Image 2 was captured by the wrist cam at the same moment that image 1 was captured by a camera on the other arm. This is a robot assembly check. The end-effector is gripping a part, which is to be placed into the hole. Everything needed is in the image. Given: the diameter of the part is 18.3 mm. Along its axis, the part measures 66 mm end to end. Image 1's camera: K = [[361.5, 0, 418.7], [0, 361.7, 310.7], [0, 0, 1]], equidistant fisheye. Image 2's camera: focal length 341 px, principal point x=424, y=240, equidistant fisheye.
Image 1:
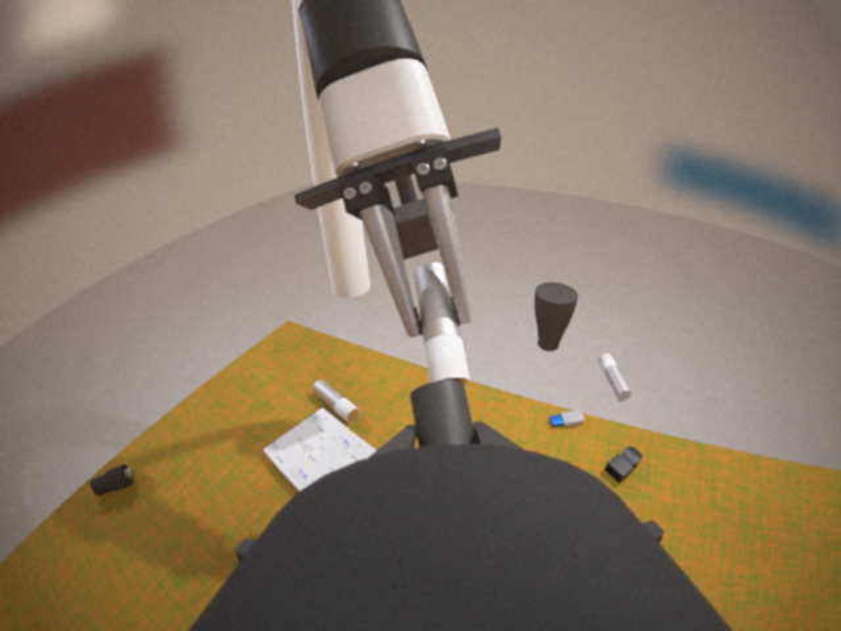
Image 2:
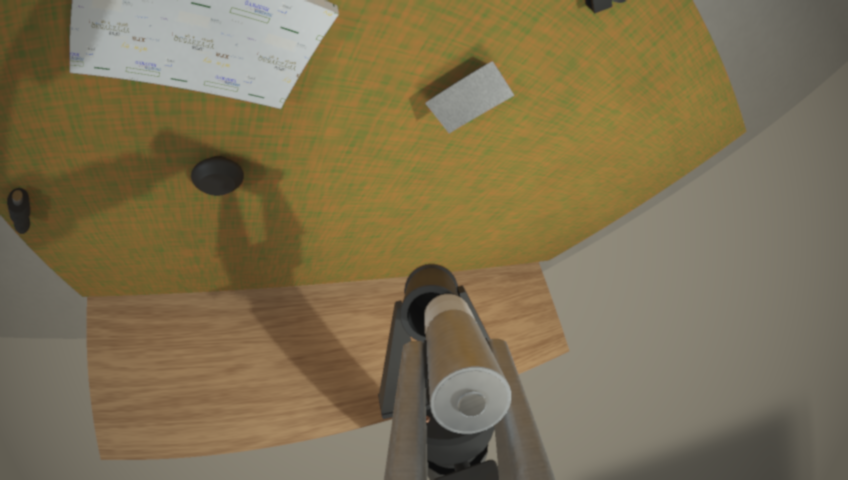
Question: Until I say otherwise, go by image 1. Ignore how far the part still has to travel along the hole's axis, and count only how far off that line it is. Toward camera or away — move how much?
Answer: 1.0 mm away from the camera.
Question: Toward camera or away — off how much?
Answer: 1.0 mm toward the camera.
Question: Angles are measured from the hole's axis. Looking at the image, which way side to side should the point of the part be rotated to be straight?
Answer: Right
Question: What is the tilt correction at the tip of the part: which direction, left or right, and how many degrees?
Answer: Right, 2°
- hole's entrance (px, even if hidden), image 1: x=437, y=390
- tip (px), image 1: x=450, y=385
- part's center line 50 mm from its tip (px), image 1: x=434, y=295
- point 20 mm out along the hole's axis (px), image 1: x=429, y=352
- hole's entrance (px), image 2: x=431, y=315
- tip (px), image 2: x=447, y=316
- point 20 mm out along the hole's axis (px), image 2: x=431, y=332
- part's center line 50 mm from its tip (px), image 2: x=463, y=373
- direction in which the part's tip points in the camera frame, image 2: [-0.02, -0.09, 1.00]
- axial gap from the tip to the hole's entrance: 1.0 mm
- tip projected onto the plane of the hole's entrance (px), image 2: x=447, y=315
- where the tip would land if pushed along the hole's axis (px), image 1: x=450, y=387
